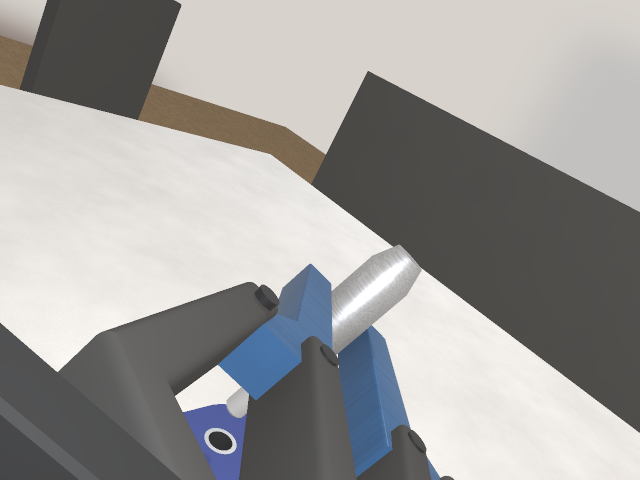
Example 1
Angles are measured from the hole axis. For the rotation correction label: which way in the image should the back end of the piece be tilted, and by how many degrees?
Left, 20°
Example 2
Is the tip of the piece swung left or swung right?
It's swung left.
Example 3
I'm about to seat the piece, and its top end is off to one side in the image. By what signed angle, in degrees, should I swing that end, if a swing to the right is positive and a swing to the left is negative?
-20°
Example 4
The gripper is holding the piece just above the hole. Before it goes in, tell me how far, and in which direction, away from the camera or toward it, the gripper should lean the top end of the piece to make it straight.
6 degrees, toward the camera
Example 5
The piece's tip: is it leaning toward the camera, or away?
toward
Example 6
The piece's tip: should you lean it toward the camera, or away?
away
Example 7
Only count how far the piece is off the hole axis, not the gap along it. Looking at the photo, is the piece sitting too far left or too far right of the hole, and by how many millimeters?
Too far left, 1.1 mm
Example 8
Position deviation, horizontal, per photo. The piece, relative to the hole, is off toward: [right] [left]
Left
